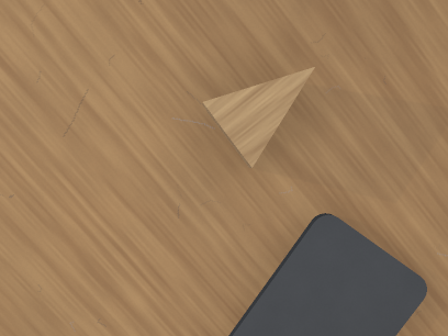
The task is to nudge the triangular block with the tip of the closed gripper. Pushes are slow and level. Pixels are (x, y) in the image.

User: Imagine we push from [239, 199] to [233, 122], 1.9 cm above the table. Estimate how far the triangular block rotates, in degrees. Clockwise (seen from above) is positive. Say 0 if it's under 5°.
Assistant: 14
